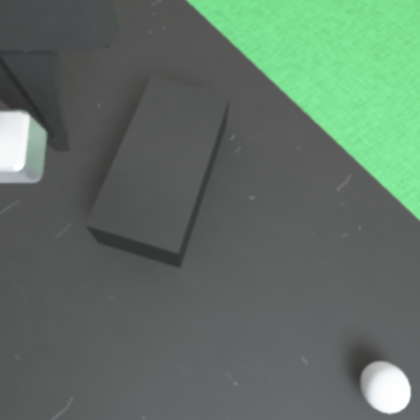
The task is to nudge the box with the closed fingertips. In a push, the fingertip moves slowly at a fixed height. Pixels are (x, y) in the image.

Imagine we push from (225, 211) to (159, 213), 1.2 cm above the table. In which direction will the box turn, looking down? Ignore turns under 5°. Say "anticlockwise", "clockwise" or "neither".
clockwise
